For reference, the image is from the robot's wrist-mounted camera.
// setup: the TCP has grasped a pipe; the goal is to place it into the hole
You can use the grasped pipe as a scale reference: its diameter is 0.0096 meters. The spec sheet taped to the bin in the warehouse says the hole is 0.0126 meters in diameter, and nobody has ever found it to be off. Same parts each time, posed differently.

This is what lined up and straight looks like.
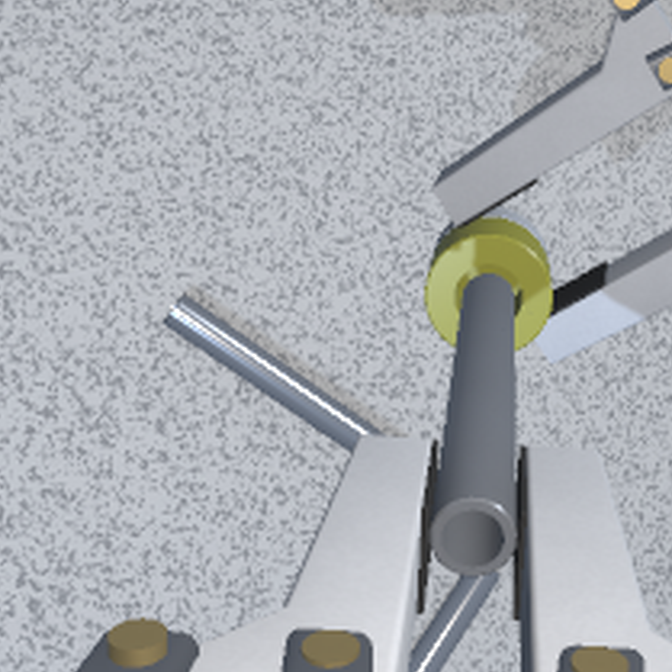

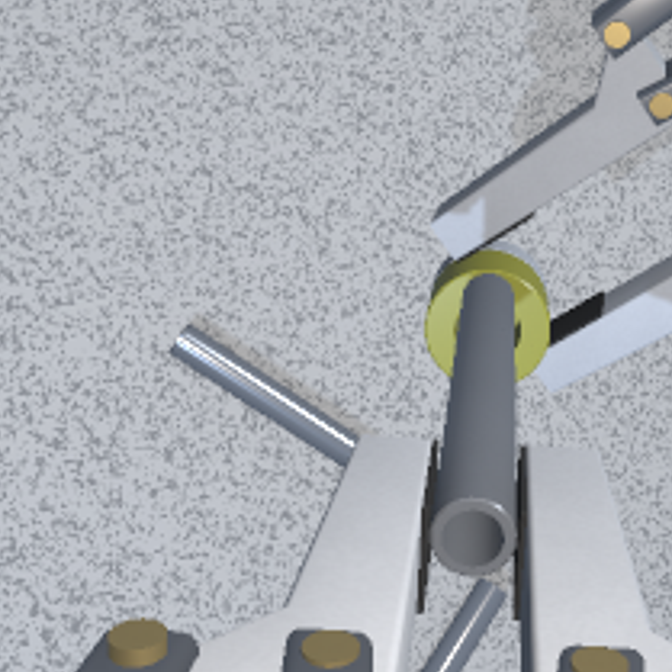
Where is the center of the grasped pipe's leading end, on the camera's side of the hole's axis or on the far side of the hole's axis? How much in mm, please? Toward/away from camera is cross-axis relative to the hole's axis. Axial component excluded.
camera's side, 7.1 mm
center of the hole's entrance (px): [487, 330]
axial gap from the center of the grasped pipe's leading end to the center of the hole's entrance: 2.6 mm
